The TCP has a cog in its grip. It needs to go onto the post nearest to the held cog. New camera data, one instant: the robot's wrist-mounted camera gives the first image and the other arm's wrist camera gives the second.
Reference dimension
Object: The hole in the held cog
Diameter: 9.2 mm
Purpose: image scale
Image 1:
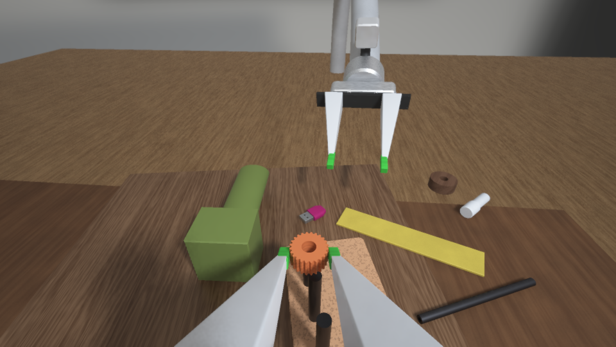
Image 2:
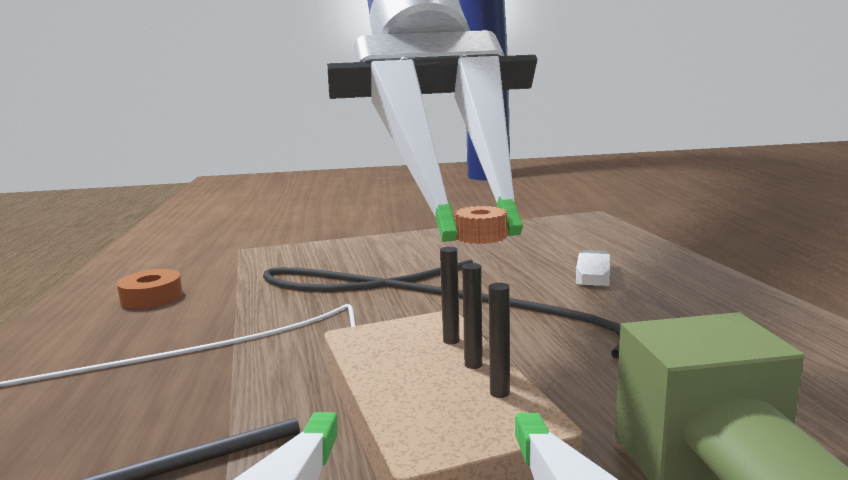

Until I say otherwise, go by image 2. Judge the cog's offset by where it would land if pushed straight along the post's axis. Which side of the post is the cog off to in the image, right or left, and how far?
Right, 4 mm
